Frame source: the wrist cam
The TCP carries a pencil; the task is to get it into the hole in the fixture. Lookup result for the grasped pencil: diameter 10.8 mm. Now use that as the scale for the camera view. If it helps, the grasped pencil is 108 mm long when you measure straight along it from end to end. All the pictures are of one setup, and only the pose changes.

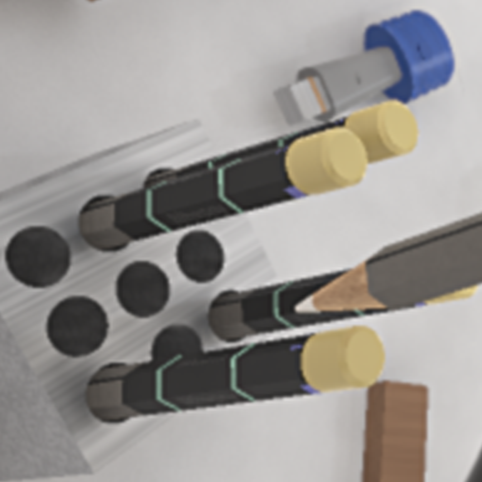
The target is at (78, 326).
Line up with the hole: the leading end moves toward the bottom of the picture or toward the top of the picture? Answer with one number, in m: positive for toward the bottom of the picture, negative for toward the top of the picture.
-0.005

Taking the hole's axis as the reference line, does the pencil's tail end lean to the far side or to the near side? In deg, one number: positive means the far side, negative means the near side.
2
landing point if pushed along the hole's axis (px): (74, 350)
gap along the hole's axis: 0.064 m

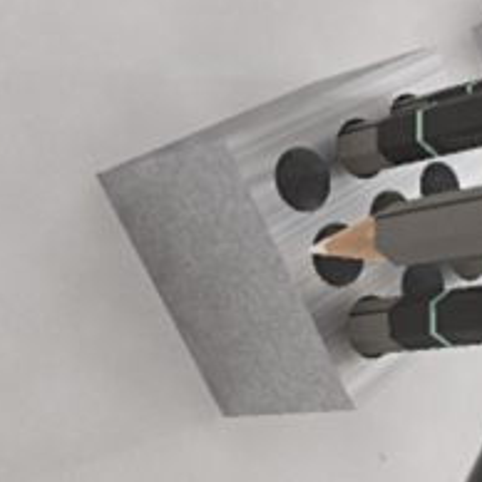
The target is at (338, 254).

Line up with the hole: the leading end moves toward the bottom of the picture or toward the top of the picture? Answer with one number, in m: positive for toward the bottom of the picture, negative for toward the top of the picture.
0.002

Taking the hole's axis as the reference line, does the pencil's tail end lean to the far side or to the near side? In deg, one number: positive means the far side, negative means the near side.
0
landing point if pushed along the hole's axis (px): (285, 254)
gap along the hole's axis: 0.007 m

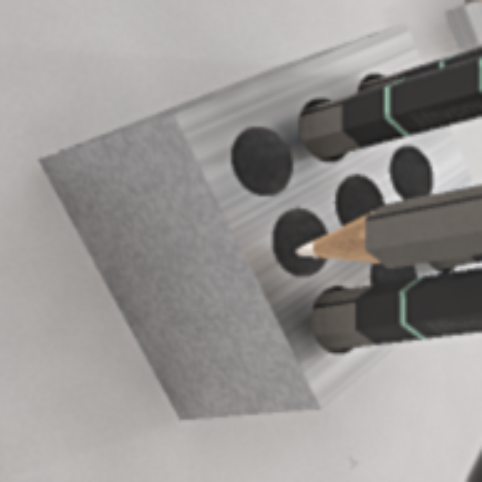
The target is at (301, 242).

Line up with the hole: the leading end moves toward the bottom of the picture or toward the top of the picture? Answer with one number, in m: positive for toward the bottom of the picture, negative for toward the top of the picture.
-0.002

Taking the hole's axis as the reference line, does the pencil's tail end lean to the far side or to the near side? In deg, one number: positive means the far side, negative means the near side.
1
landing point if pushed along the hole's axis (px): (289, 253)
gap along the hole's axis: 0.003 m

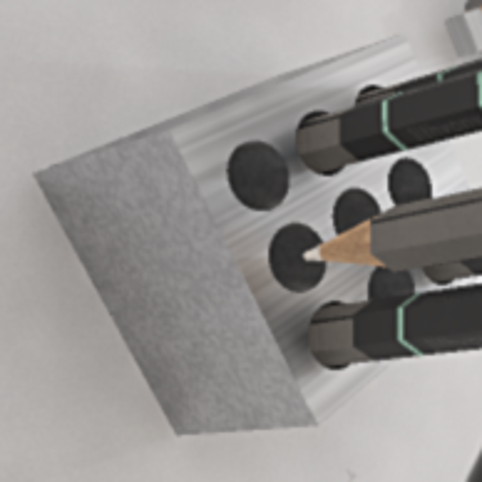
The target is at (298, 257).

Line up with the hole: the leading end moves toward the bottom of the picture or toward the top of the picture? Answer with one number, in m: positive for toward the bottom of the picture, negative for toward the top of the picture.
0.000

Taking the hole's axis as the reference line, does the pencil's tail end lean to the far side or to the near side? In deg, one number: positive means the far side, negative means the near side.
0
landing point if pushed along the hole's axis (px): (298, 257)
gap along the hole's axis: 0.002 m

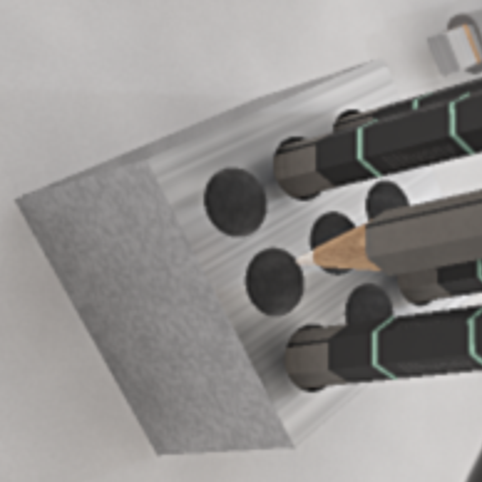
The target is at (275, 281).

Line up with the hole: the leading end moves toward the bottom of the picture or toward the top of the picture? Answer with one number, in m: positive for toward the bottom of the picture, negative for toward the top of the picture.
0.003

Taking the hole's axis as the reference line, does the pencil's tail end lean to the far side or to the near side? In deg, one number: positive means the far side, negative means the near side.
1
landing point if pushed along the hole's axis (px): (264, 267)
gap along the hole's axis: 0.009 m

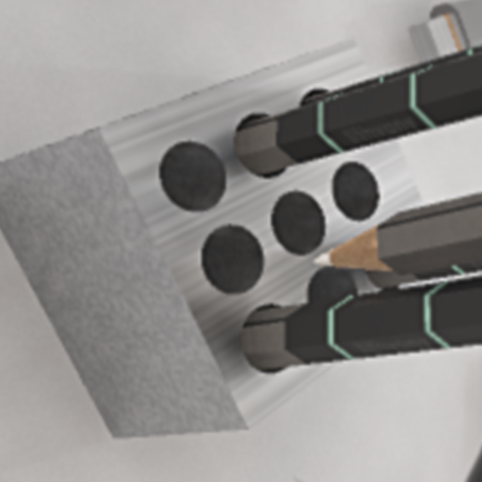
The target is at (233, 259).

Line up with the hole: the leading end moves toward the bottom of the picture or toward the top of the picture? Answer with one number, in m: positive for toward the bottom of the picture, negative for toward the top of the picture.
-0.003

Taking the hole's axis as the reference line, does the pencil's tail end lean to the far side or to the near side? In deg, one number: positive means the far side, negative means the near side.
-2
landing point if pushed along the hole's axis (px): (275, 269)
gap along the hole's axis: 0.011 m

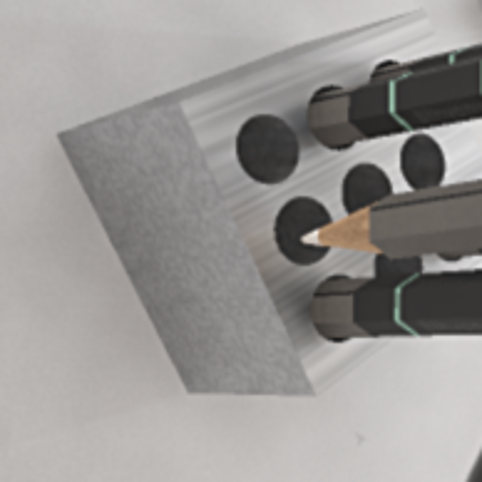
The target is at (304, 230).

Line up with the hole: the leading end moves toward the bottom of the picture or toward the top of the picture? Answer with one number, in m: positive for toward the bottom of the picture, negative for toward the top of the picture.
-0.002

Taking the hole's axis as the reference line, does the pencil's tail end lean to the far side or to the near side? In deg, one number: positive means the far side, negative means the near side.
3
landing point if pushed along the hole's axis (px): (295, 240)
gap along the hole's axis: 0.003 m

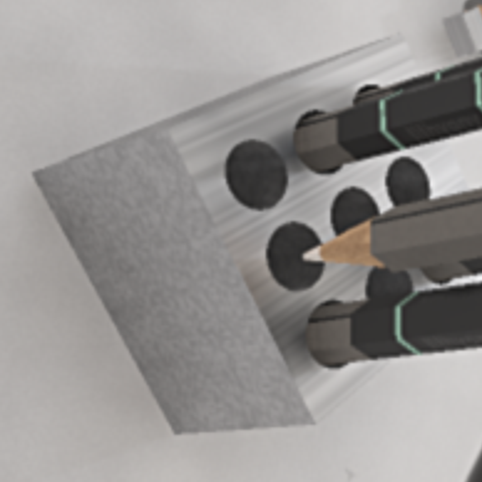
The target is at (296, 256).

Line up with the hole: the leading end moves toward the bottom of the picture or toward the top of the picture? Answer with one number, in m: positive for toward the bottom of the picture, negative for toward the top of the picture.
0.000

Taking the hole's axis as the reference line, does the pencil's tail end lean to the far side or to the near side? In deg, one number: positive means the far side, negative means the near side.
0
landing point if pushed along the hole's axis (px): (296, 258)
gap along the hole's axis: 0.003 m
